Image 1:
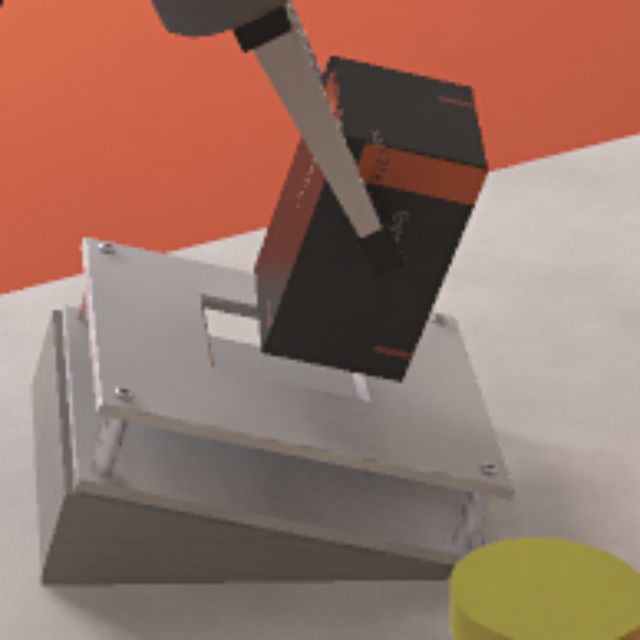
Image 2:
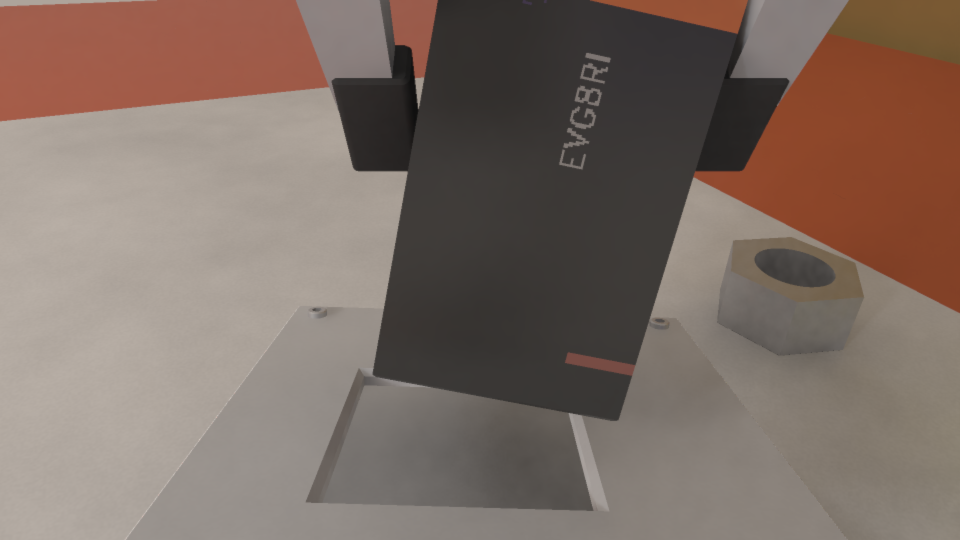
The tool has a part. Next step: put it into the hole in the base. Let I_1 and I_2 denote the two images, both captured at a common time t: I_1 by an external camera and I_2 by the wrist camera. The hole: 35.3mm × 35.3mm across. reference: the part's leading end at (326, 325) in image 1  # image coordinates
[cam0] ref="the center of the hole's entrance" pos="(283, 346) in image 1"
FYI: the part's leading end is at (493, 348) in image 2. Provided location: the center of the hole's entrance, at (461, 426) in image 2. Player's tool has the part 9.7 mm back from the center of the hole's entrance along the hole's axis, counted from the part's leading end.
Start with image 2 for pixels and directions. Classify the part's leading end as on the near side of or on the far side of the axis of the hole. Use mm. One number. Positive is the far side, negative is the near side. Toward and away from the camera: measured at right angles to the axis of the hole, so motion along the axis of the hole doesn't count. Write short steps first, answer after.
Image 2: leading end at (493, 348), hole at (461, 426)
Image 1: leading end at (326, 325), hole at (283, 346)
Let g be the gap along the axis, d the offset away from image 2's camera, and s the offset to the right in image 2
s ≈ 4.4 mm
In image 2 it looks 11.9 mm out along the axis: 0.86 g + 0.51 d - 0.01 s = 11.9
In image 1 it looks 7.9 mm across the axis (right is positive): 0.97 d + 0.23 s = 7.9
Solving: g = 9.7 mm, d = 7.1 mm
=> 7.1
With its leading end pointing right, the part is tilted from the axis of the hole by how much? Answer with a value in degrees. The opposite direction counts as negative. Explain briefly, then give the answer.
Leading end at (493, 348)
50 mm back along its center line: (571, 14)
If it were straight, that would be at (508, 5)
The difference has a component of 63.5 px right
At about 7.47 px/mm, that's 63.5 / 7.47 = 8.5 mm
Its tail end leans asin(8.5 / 50) = 10° that way, so its leading end points left
=> -10
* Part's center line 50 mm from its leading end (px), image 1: (394, 148)
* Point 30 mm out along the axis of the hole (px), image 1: (320, 232)
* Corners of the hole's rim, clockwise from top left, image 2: (364, 370), (564, 376), (599, 505), (316, 497)
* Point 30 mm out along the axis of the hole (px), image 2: (467, 233)
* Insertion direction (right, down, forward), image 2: [-0.03, 0.95, 0.30]
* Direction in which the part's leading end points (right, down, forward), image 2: [-0.20, 0.93, 0.30]
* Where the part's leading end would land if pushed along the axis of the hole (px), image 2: (491, 404)
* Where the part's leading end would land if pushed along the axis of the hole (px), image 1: (314, 361)
